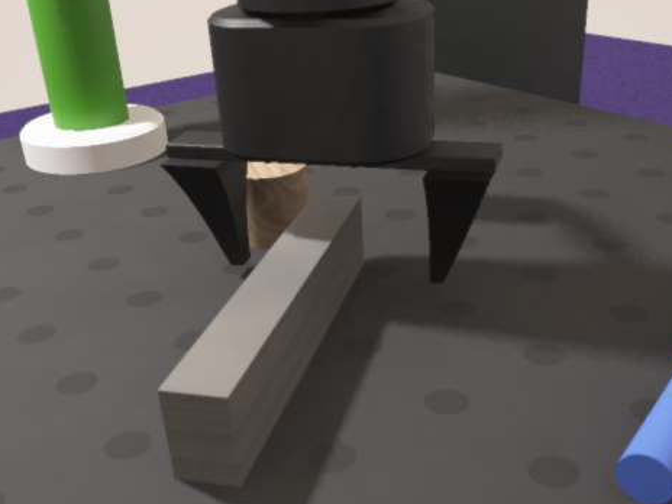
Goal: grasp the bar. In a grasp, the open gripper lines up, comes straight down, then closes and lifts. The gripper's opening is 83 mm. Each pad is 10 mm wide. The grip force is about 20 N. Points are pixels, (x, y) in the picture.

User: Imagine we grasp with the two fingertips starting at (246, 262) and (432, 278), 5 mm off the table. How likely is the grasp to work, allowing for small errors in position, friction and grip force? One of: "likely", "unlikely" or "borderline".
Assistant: likely
